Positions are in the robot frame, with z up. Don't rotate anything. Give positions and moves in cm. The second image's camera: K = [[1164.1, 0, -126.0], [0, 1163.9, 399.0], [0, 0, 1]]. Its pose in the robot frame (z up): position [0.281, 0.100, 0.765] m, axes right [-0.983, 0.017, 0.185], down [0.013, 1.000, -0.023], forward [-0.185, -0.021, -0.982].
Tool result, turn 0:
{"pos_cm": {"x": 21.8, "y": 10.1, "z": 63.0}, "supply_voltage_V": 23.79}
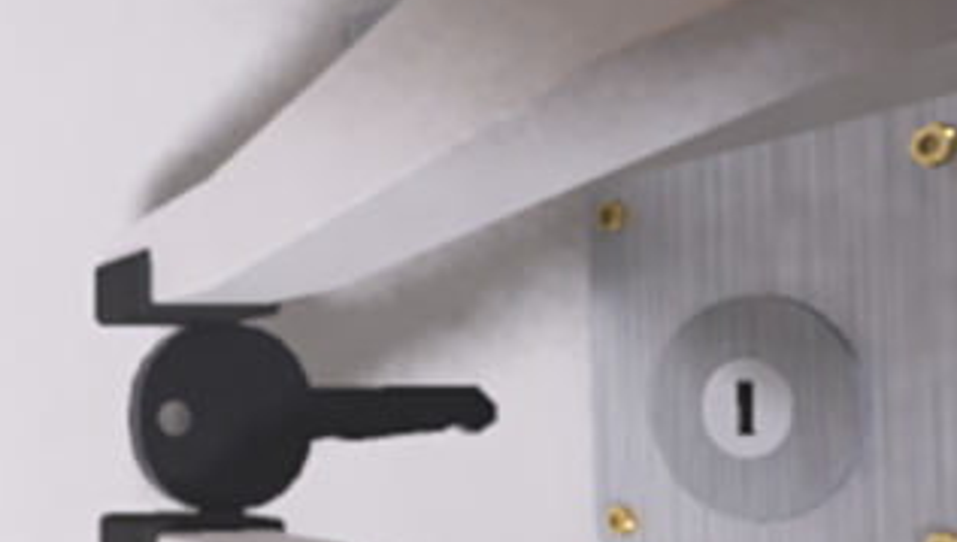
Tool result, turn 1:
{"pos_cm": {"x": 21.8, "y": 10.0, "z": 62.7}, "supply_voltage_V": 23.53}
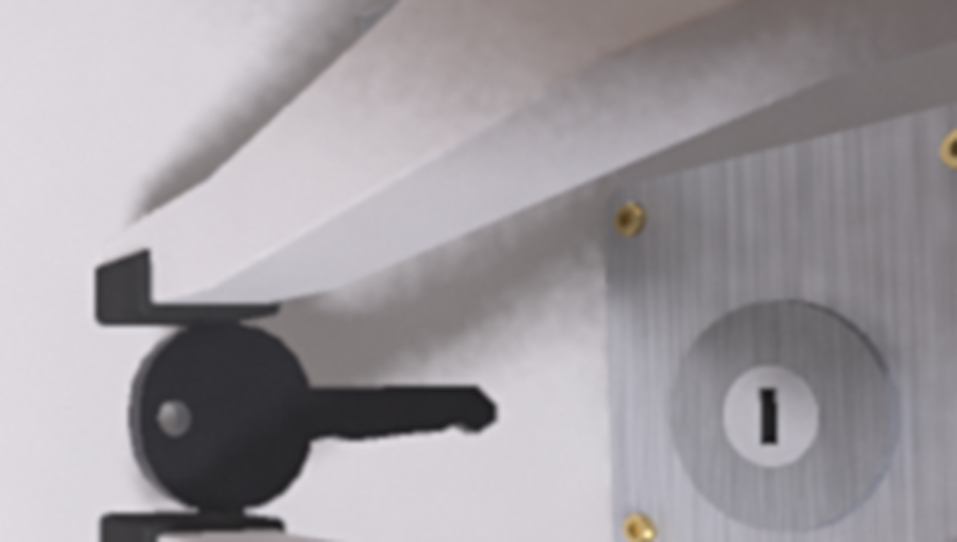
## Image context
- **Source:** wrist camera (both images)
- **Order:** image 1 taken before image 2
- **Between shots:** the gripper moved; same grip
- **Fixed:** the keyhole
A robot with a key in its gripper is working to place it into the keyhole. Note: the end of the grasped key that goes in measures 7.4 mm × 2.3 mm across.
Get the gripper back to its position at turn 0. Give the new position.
{"x": 21.8, "y": 10.1, "z": 63.0}
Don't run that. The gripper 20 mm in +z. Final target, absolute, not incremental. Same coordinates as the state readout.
{"x": 21.8, "y": 10.0, "z": 64.7}
